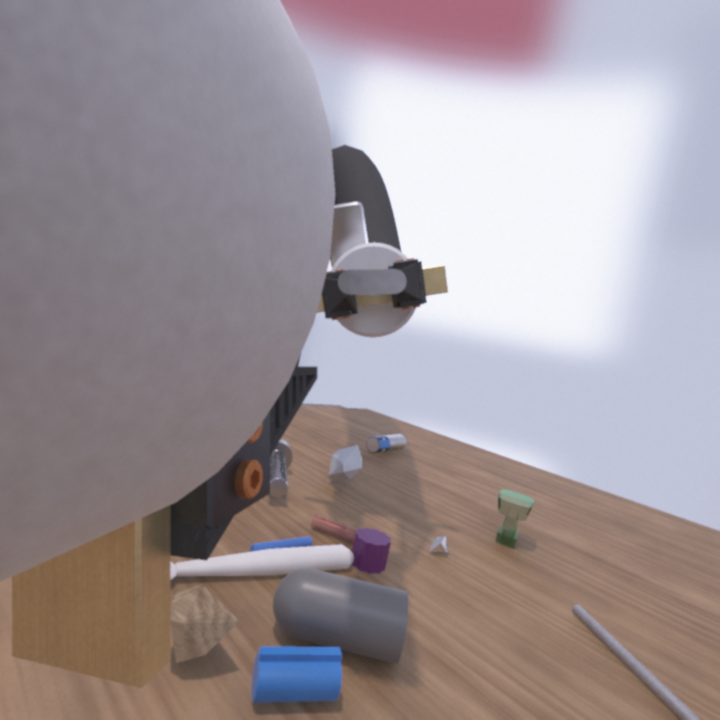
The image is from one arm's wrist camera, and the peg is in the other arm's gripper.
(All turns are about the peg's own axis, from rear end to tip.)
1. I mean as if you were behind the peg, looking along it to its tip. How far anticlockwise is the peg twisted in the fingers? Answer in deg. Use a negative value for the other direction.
8.0
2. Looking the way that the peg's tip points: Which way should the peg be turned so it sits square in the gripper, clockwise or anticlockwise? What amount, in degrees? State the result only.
8.0 degrees clockwise
